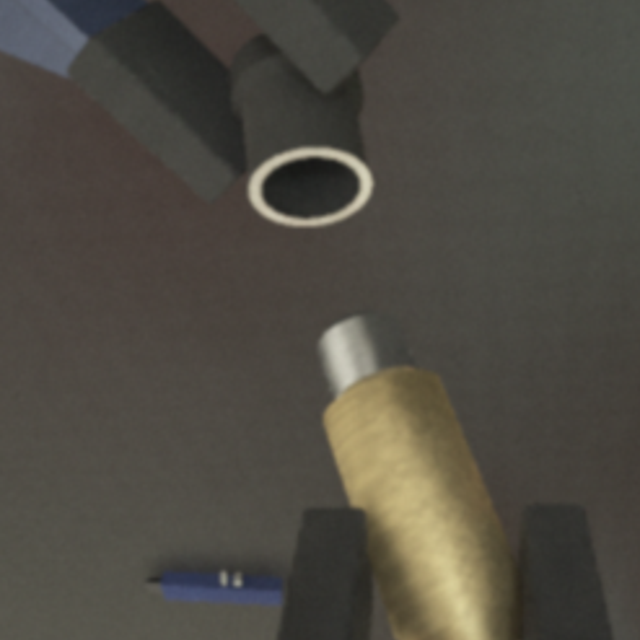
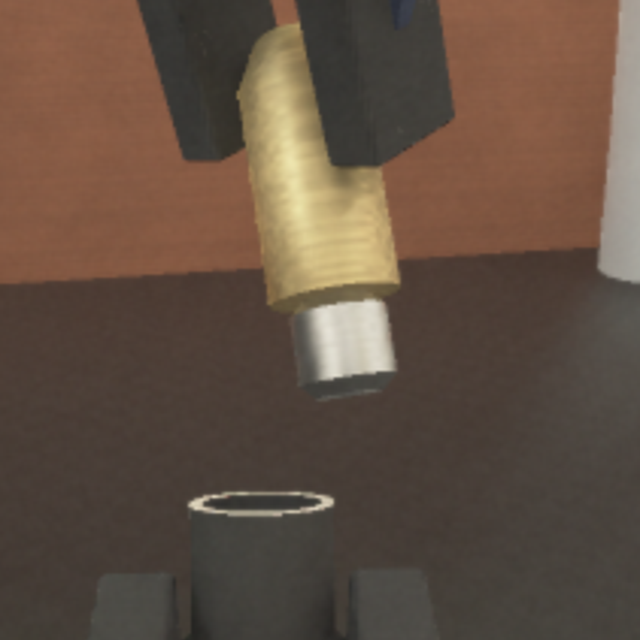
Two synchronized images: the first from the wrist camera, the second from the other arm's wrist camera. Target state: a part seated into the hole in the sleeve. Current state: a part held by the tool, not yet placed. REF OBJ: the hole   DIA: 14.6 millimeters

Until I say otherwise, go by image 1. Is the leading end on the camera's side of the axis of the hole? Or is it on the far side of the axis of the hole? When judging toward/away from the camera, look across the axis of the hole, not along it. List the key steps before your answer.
Image 1: leading end at (355, 327), hole at (311, 189)
Image 2: leading end at (350, 394), hole at (262, 502)
Let g be the gap along the axis, d the offset away from image 1's camera, and s the offset to the right in image 1
s ≈ 3.4 mm
In image 1 it looks 22.6 mm out along the axis: 0.78 g + 0.62 d - 0.01 s = 22.6
In image 2 it looks 12.6 mm across the axis (right is positive): 0.72 d - 0.7 s = 12.6
Solving: g = 12.5 mm, d = 20.8 mm
So: far side

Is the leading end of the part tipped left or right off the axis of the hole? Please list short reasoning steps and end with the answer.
Leading end at (355, 327)
30 mm back along its center line: (418, 498)
If it were straight, that would be at (384, 508)
The difference has a component of 35.4 px right
At about 6.96 px/mm, that's 35.4 / 6.96 = 5.1 mm
Its rear end leans asin(5.1 / 30) = 10° that way, so its leading end points left
So: left

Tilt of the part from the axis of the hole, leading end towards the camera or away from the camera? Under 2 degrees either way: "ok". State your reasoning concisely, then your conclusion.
If it were straight, the part would be seen about 62° from end-on
It's seen about 62° from end-on
Its rear end leans 62 - 62 = 0°
So: ok

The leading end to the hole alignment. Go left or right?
left
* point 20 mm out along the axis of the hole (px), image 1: (328, 308)
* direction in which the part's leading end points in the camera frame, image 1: [-0.37, -0.82, 0.44]
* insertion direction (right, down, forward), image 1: [-0.20, -0.87, 0.45]
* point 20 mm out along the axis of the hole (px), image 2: (260, 337)
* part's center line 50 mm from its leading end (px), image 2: (297, 63)
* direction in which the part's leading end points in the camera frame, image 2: [0.15, 0.98, -0.15]
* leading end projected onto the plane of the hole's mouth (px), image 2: (351, 482)
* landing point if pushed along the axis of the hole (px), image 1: (345, 263)

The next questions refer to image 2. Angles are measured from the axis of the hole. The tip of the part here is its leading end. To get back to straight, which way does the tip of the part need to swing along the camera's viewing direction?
Away from the camera

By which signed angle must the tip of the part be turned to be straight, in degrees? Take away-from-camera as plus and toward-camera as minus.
+6°

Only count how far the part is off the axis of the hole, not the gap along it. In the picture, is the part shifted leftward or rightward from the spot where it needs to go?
It's shifted rightward.

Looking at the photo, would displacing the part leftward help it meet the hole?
Yes
